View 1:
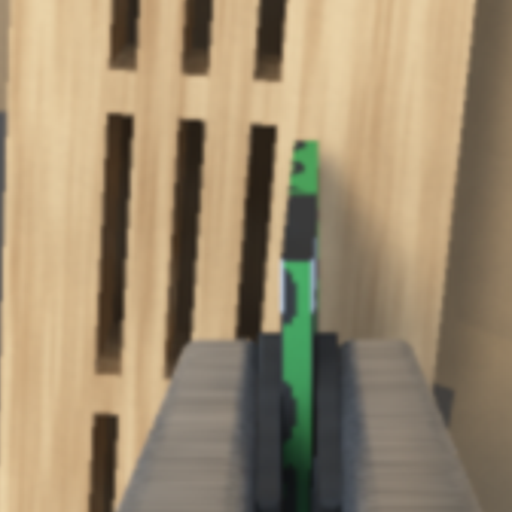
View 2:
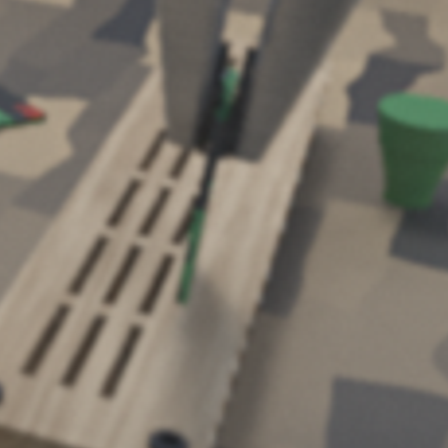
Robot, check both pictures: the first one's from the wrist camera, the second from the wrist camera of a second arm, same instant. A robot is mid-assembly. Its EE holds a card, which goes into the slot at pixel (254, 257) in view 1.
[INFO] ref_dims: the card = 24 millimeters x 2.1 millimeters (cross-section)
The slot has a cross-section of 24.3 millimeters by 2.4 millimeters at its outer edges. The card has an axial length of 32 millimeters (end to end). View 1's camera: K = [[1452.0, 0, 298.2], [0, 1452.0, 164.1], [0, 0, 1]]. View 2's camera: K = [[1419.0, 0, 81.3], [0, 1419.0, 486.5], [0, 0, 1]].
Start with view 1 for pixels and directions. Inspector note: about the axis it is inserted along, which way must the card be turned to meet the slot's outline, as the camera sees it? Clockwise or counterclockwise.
clockwise
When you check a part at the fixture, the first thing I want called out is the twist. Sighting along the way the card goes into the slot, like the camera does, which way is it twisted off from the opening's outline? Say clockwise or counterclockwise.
counterclockwise
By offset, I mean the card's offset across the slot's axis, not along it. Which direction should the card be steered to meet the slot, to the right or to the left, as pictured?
It should be steered to the left.
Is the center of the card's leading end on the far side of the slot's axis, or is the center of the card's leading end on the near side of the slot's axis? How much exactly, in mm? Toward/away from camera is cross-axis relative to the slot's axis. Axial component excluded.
Far side, 0.2 mm
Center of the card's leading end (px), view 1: (306, 274)
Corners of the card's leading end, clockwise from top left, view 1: (294, 139), (318, 139), (317, 403), (294, 403)
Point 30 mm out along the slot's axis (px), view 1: (241, 396)
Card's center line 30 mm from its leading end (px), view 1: (297, 422)
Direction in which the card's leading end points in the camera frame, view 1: [0.02, -0.25, 0.97]
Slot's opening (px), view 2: (157, 283)
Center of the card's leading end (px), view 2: (187, 272)
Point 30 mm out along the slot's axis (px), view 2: (195, 119)
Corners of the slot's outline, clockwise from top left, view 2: (164, 252), (177, 255), (150, 316), (136, 312)
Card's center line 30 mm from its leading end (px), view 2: (224, 105)
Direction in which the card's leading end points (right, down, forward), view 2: [-0.15, 0.80, 0.59]
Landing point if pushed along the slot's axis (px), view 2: (183, 290)
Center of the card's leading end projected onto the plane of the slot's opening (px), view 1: (306, 261)
